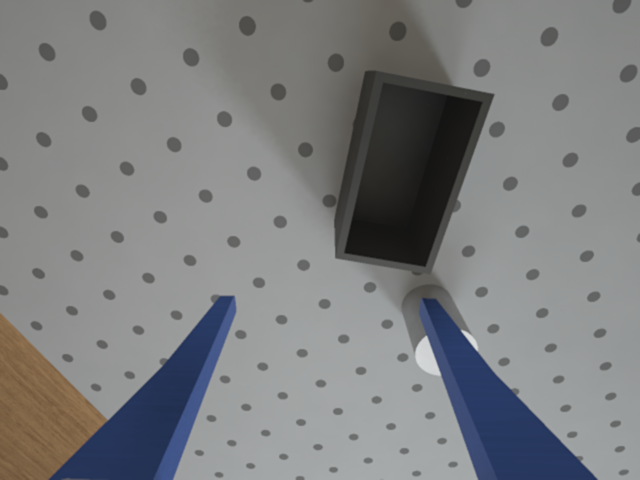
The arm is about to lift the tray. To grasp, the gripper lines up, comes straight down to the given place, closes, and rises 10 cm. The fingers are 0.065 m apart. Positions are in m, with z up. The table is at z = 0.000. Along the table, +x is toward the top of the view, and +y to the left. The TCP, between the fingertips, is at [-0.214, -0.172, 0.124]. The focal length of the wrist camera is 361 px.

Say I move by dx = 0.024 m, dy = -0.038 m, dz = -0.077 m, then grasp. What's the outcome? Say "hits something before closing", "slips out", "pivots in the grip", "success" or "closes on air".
success

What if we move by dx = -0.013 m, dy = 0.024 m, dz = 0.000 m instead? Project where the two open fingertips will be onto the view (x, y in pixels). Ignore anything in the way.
[175, 331] and [350, 333]

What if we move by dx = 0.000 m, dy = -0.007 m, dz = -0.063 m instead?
[278, 231] and [405, 232]

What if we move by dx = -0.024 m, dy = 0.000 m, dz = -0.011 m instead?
[249, 335] and [407, 337]

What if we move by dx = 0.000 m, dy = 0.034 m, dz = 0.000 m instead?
[139, 301] and [321, 303]

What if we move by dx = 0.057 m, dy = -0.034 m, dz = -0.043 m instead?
[331, 121] and [499, 121]

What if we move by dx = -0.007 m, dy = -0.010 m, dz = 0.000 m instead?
[265, 319] and [445, 322]

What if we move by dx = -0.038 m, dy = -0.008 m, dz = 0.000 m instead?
[266, 381] and [429, 384]

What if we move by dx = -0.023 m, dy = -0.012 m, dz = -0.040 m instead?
[285, 294] and [421, 296]
